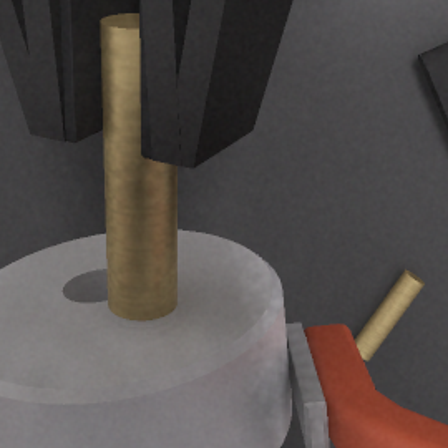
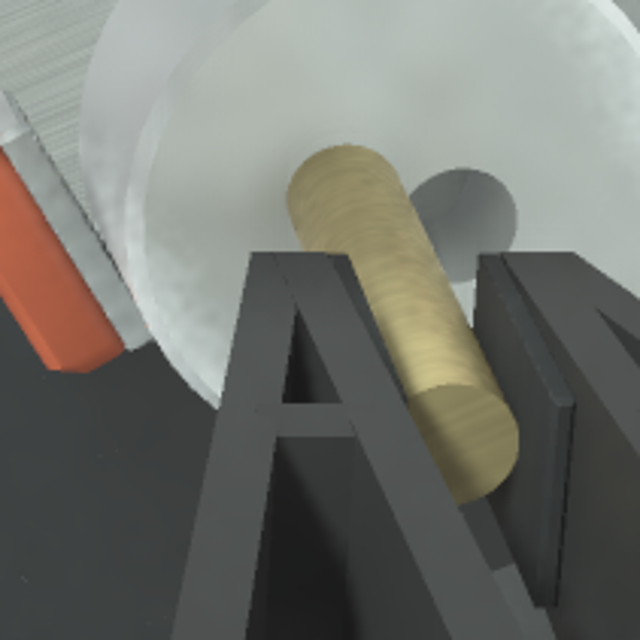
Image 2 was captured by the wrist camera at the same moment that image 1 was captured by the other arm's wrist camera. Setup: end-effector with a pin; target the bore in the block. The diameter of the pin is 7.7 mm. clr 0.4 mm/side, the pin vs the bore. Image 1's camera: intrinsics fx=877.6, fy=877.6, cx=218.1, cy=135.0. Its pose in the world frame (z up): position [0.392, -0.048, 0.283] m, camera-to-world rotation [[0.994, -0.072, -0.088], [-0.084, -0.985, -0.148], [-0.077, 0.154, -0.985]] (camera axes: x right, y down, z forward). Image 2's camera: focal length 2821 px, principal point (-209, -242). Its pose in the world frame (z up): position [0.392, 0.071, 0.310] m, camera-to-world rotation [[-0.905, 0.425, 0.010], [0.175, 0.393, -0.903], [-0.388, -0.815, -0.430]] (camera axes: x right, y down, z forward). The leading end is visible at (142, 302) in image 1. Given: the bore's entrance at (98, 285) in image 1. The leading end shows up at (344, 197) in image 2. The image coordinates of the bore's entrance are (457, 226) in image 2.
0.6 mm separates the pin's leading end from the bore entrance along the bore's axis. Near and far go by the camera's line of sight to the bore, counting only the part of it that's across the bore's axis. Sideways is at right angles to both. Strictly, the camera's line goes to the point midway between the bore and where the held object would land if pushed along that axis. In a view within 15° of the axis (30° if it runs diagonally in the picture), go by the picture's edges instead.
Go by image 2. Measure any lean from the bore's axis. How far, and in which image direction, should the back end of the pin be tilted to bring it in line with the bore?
6° to the right

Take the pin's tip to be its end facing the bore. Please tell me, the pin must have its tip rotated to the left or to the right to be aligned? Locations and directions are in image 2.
To the left.

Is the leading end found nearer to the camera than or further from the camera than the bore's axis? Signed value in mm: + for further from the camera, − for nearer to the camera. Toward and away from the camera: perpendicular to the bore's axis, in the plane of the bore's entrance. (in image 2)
-7.1

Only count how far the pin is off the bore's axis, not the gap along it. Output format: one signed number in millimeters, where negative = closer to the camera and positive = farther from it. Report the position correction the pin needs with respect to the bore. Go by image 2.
7.1
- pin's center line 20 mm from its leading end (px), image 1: (140, 131)
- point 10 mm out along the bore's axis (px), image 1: (86, 207)
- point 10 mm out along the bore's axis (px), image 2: (509, 291)
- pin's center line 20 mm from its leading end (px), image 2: (406, 343)
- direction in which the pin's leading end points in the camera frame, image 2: [0.00, -0.29, 0.96]
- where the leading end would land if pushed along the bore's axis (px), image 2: (341, 193)
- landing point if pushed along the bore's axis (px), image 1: (143, 307)

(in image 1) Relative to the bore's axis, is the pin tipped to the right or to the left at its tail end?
right

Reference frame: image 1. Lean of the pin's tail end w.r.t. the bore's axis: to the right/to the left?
right
